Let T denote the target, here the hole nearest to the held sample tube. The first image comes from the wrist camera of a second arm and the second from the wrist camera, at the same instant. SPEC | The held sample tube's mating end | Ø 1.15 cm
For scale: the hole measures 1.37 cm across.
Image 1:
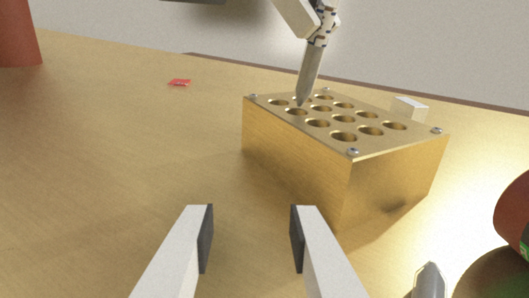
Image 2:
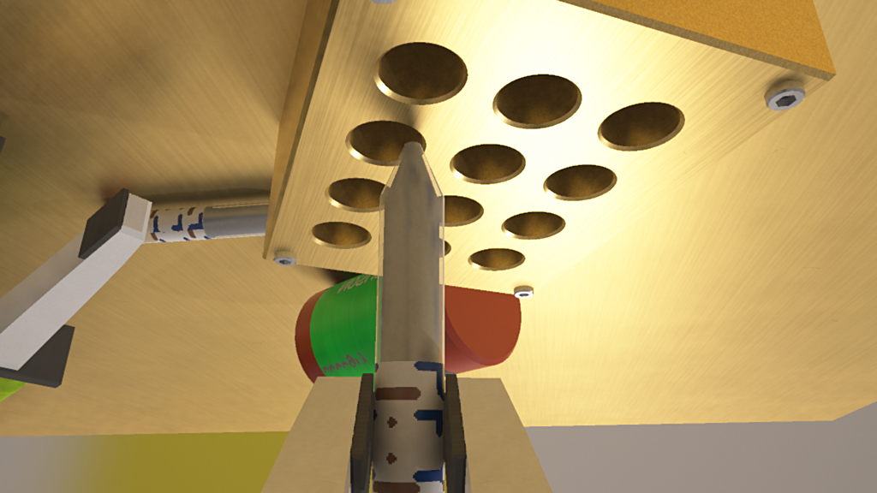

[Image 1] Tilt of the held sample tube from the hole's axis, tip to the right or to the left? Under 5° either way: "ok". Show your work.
Tip at (298, 106)
50 mm back along its center line: (321, 24)
If it were straight, that would be at (308, 22)
The difference has a component of 12.9 px to the right
At about 1.8 px/mm, that's 12.9 / 1.8 = 7.2 mm
Its back end leans asin(7.2 / 50) = 8° that way, so its tip points to the left
So: Left
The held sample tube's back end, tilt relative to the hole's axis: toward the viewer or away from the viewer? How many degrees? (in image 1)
Toward, 5°
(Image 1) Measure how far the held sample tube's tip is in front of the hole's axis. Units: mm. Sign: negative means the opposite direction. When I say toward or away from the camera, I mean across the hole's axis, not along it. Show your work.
Image 1: tip at (298, 106), hole at (296, 111)
Image 2: tip at (412, 145), hole at (386, 144)
Let g be the gap along the axis, d the offset away from image 1's camera, and s the offset to the right in image 1
s ≈ 0.9 mm
In image 1 it looks 3.1 mm out along the axis: 0.95 g + 0.31 d = 3.1
In image 2 it looks 4.9 mm across the axis (right is positive): 0.8 d + 0.6 s = 4.9
Solving: g = 1.5 mm, d = 5.4 mm
So: -5.4
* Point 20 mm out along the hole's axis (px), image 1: (300, 79)
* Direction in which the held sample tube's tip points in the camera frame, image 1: [-0.19, 0.83, 0.52]
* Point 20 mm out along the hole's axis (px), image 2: (381, 241)
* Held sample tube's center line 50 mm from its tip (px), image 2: (408, 429)
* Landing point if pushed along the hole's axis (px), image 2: (413, 138)
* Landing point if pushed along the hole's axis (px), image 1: (298, 109)
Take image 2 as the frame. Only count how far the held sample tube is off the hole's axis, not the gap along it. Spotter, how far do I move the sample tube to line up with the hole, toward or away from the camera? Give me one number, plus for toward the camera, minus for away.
-2.4 mm
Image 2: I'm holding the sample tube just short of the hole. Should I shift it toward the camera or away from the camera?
I should shift it away from the camera.
